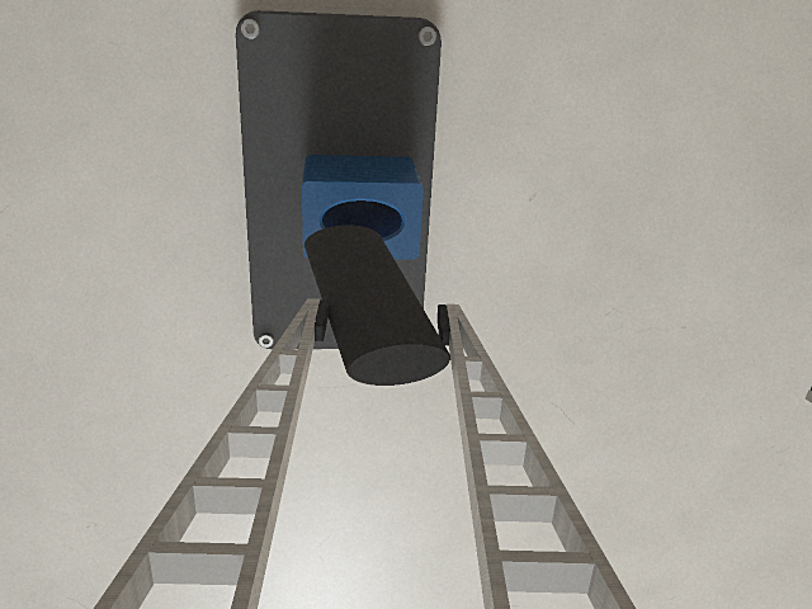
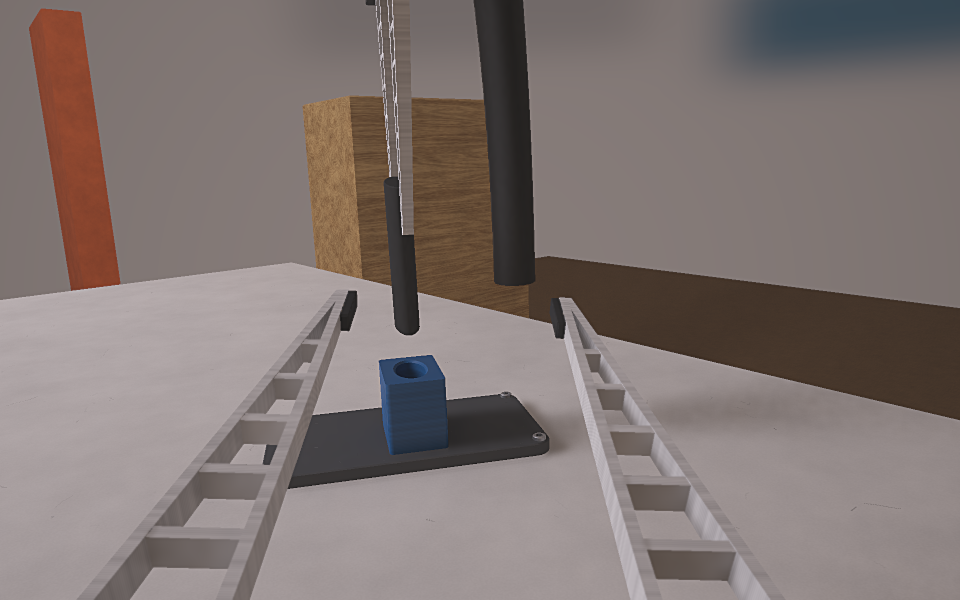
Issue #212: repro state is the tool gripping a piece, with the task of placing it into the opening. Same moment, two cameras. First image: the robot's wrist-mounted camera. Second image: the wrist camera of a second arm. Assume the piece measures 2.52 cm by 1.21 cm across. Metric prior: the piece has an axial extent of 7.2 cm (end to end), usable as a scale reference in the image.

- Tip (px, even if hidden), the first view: (343, 242)
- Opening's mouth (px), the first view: (362, 221)
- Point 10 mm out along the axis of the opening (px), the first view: (363, 232)
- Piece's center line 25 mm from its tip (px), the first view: (359, 276)
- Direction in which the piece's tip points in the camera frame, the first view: [-0.26, -0.47, 0.84]
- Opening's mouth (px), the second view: (410, 368)
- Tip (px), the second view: (407, 325)
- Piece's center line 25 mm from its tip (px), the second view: (403, 278)
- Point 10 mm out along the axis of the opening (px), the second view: (409, 349)
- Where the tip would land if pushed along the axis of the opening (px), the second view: (409, 364)
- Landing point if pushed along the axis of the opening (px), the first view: (342, 220)

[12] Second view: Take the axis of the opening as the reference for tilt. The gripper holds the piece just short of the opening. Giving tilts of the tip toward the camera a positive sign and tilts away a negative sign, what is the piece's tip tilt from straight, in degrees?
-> -10°

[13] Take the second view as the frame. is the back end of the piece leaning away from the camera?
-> no

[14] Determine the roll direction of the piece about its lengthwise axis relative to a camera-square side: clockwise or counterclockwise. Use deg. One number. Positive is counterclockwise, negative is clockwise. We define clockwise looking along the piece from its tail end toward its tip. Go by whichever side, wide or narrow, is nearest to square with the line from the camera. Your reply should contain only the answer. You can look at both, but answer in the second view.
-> 6

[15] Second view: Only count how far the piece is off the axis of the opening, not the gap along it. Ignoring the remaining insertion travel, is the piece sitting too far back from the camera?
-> Yes.

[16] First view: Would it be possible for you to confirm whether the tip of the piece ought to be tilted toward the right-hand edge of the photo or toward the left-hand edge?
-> It ought to be tilted toward the right-hand edge.
